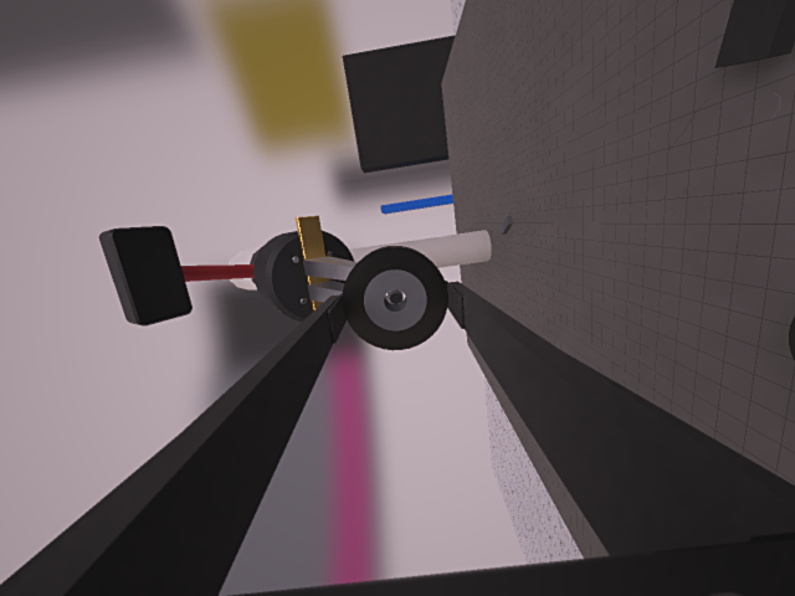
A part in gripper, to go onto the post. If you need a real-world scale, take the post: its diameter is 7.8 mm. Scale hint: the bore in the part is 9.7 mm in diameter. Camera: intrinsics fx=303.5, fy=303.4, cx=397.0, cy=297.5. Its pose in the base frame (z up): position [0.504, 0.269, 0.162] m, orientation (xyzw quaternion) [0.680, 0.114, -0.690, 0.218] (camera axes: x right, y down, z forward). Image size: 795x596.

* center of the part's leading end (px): (395, 294)
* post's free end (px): (395, 298)
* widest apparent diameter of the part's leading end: 96 px
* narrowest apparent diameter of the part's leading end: 93 px
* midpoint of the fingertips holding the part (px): (395, 299)
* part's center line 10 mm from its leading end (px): (395, 299)
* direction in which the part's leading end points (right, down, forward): [-0.01, -0.23, 0.97]

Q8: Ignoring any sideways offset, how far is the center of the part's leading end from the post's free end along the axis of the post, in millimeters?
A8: Can't tell exactly when looking along the axis: about 0 to 10 mm. A side view would settle it.
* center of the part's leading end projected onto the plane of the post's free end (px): (395, 293)
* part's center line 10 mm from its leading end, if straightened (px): (395, 299)

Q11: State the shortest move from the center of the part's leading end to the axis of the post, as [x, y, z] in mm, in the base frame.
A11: [0.6, -2.5, 0.3]

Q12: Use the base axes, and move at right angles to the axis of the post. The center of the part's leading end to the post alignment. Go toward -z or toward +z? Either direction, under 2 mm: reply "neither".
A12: neither

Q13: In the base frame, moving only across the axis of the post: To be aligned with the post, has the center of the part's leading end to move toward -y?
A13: yes

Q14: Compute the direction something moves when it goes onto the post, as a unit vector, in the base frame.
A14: [-0.97, -0.24, 0.03]

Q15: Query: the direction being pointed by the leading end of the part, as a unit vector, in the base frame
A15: [-0.97, -0.24, 0.03]

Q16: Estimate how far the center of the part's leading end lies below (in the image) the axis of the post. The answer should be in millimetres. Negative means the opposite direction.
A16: -3
